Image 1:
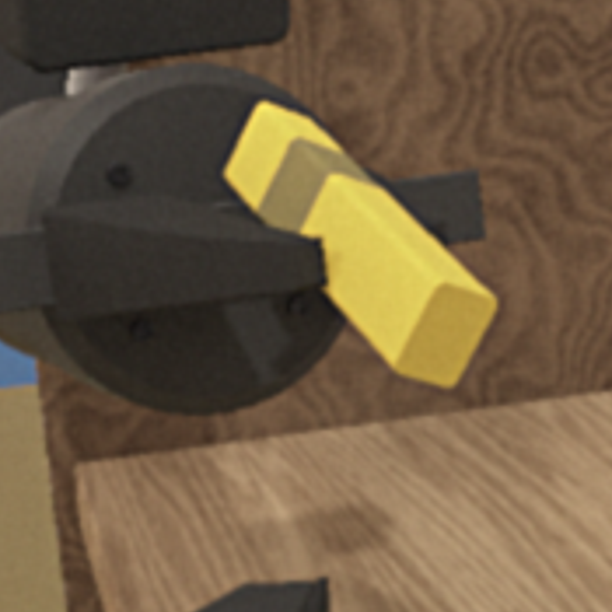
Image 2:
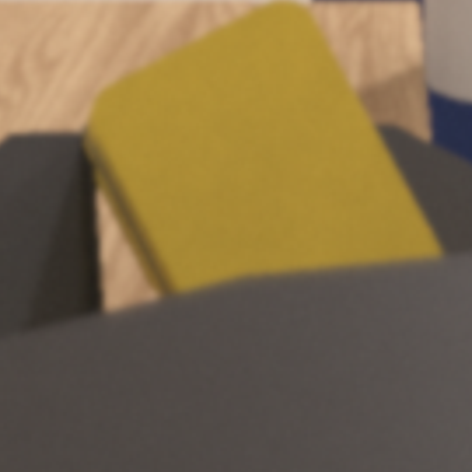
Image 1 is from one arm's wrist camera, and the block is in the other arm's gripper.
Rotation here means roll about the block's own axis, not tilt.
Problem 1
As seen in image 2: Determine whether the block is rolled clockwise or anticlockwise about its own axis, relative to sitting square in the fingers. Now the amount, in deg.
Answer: anticlockwise, 26.2 degrees
